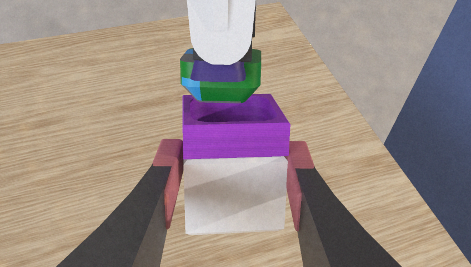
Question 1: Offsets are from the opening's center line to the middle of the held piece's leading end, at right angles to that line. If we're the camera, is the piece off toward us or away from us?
toward us
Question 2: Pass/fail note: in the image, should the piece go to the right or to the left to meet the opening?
To the right
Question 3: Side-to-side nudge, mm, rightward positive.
2.8 mm
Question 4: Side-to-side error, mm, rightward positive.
-2.8 mm
